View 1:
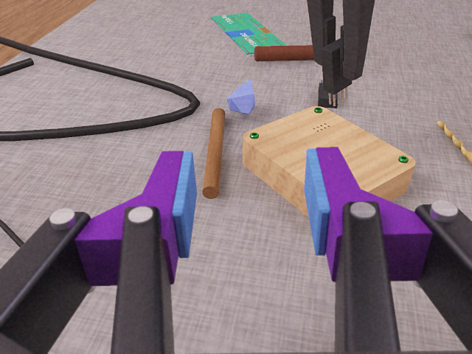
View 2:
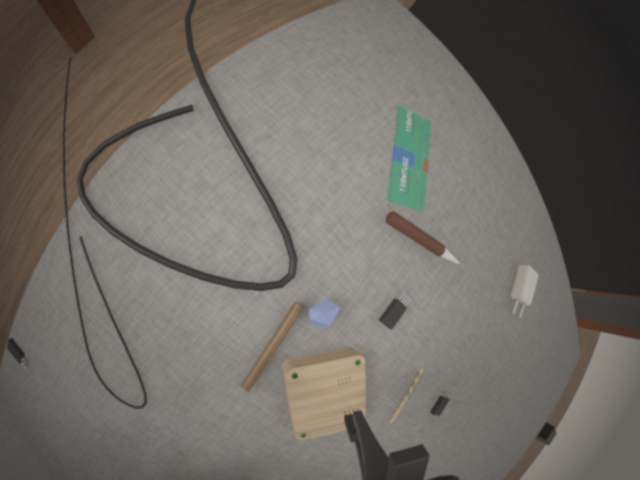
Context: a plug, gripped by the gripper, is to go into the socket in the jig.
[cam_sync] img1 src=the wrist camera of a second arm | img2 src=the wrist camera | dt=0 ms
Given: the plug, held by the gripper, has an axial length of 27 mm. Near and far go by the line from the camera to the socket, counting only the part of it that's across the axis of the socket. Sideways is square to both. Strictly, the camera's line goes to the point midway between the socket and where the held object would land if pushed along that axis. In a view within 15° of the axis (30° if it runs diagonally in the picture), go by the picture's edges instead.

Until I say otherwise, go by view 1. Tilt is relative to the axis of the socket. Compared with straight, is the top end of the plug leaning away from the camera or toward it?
Toward
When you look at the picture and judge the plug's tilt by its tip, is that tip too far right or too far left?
The tip is too far right.
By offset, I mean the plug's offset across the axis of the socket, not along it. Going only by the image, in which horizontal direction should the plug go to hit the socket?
Leftward
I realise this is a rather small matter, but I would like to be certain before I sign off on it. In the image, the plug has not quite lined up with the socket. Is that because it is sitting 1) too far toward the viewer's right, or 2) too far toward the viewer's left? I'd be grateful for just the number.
1
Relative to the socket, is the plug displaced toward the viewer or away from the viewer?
Toward the viewer
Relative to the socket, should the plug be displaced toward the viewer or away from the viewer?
Away from the viewer
